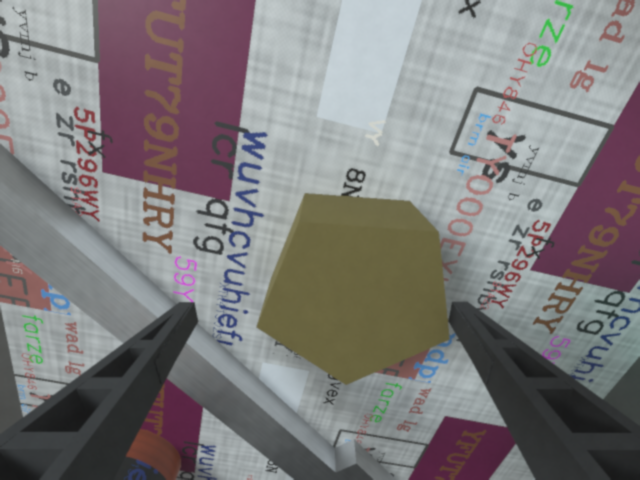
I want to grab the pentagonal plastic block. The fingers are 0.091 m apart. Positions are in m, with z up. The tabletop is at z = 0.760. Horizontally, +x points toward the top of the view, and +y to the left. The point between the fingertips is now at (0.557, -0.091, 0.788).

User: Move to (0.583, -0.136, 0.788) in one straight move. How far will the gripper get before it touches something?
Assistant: About 0.034 m

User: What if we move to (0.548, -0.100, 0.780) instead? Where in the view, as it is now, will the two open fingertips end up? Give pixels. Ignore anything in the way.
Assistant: (230, 318) and (461, 318)
